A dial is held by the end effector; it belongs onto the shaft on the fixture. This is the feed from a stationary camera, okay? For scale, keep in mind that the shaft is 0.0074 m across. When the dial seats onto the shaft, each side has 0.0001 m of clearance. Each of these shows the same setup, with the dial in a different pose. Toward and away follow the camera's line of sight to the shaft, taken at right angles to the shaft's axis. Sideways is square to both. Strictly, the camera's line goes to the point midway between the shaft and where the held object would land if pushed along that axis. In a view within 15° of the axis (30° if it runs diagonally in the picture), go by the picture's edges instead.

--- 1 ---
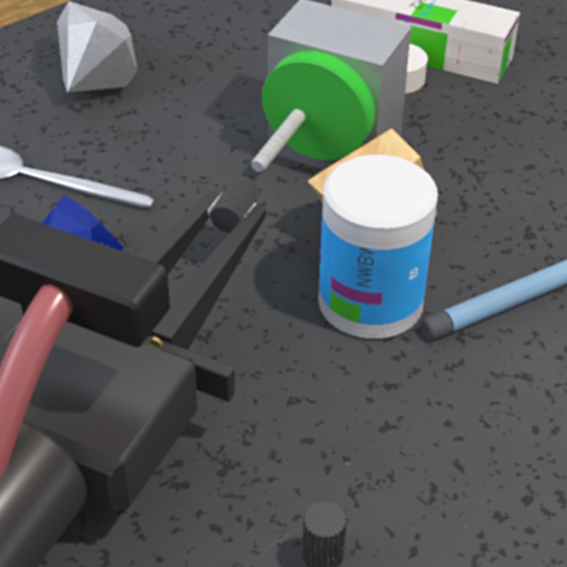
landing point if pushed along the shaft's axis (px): (256, 173)

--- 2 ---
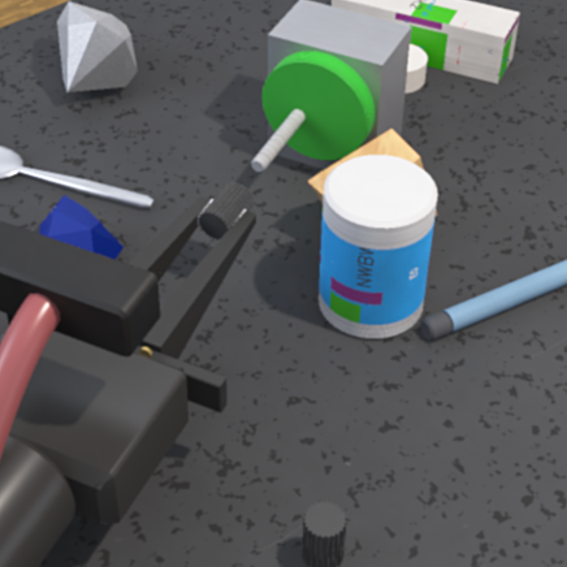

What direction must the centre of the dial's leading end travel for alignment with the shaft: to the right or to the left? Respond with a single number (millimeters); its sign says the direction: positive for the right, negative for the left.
-2
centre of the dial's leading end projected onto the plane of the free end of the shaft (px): (262, 166)

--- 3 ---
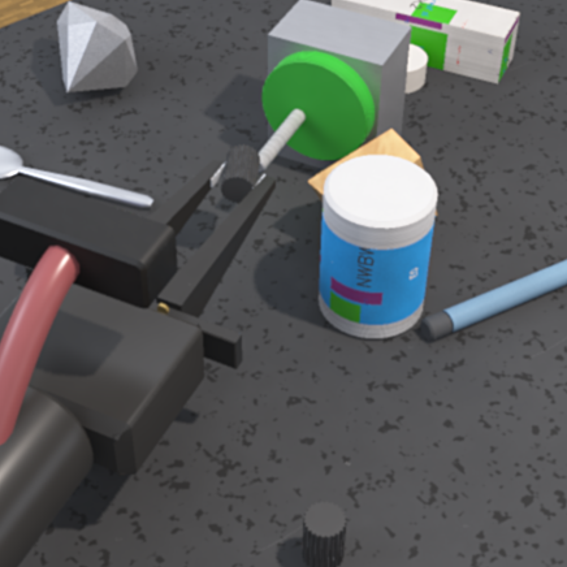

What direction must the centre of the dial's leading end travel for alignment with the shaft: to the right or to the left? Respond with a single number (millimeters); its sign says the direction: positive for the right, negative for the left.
+8
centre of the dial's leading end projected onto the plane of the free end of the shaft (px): (250, 150)

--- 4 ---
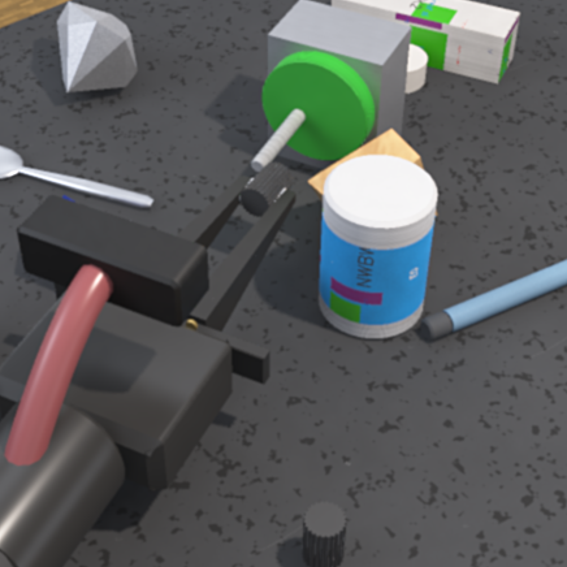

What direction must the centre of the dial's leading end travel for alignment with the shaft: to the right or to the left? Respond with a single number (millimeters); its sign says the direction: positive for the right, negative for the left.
-11
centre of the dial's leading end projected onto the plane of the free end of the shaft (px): (280, 173)

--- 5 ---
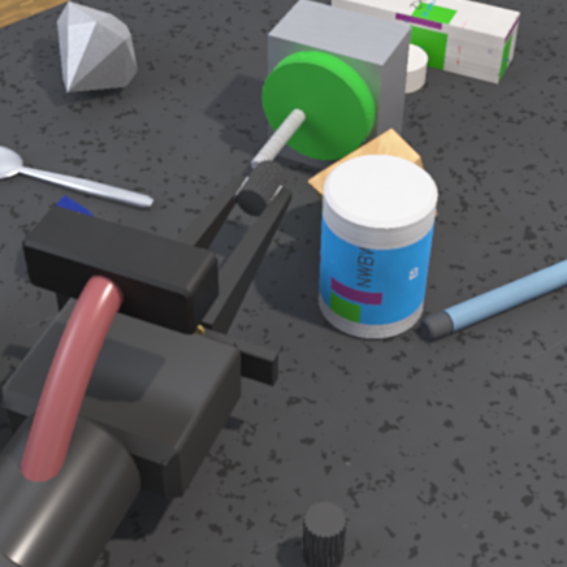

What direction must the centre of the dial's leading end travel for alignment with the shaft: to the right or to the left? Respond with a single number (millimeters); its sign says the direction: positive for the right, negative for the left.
-7
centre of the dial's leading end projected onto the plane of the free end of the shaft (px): (276, 167)

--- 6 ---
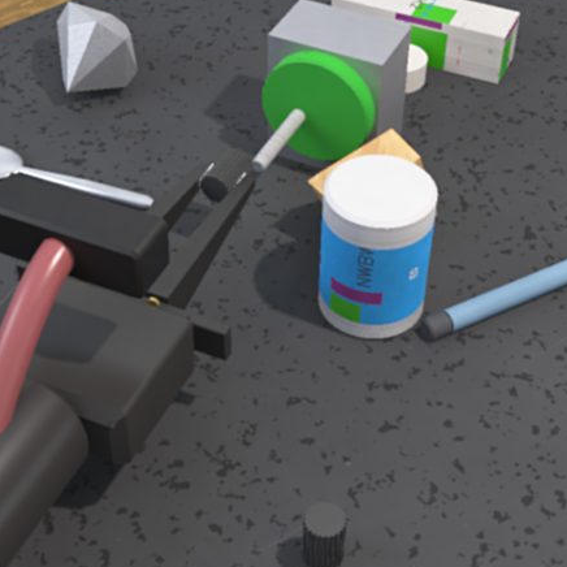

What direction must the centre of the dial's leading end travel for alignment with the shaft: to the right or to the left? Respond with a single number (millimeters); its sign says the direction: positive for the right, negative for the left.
+9
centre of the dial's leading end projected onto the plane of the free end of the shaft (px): (239, 160)

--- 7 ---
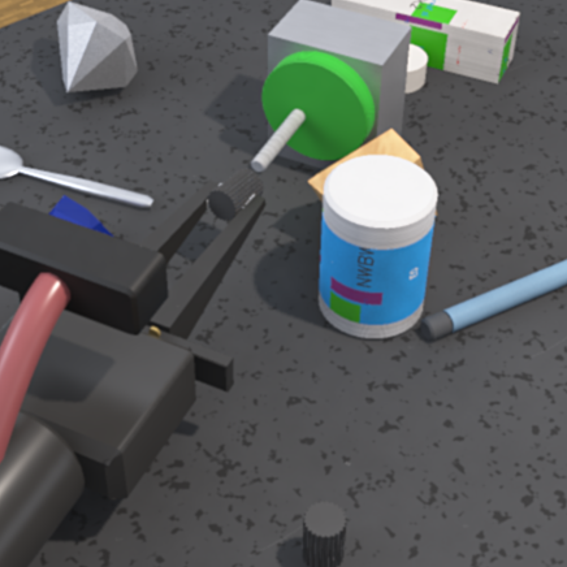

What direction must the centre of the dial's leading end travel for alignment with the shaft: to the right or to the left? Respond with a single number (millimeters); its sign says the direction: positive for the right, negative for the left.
-2
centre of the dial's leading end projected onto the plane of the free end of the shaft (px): (261, 168)

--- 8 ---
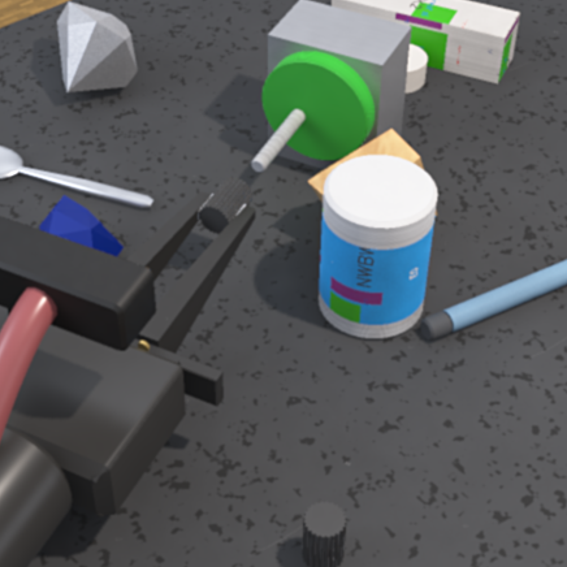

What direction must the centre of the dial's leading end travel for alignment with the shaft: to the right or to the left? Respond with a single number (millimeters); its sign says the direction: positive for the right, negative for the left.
0
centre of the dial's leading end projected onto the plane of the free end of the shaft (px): (257, 166)
